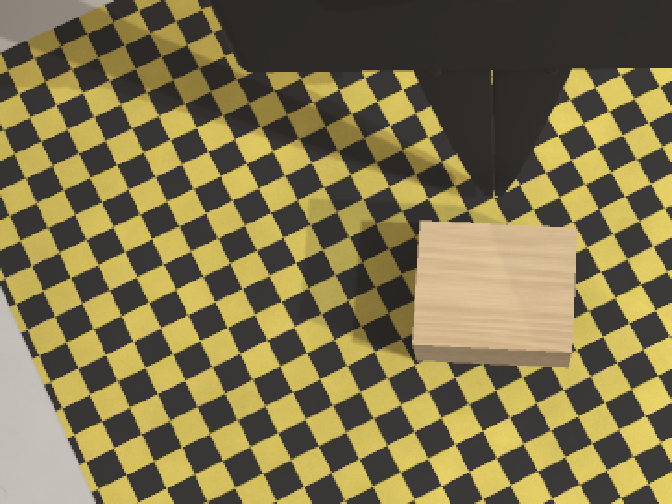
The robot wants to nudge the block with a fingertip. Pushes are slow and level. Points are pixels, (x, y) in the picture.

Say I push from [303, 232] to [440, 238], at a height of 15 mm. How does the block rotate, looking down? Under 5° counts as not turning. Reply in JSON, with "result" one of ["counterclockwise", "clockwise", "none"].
{"result": "clockwise"}

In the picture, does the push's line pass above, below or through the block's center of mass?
Above it
